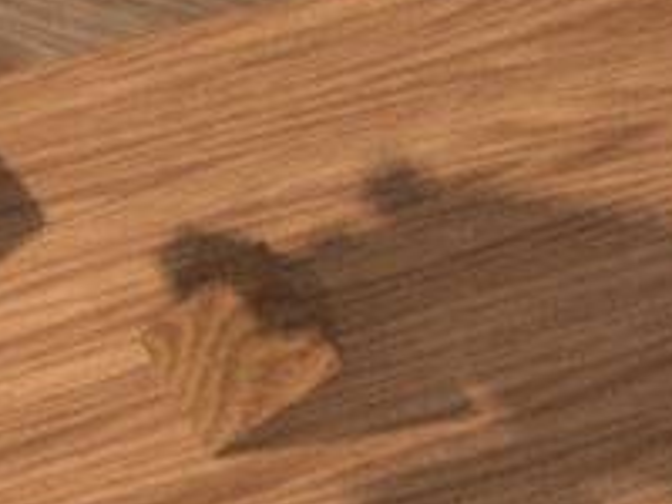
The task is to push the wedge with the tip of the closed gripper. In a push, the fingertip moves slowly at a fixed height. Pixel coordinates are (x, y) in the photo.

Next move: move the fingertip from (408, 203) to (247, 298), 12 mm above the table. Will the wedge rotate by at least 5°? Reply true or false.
true
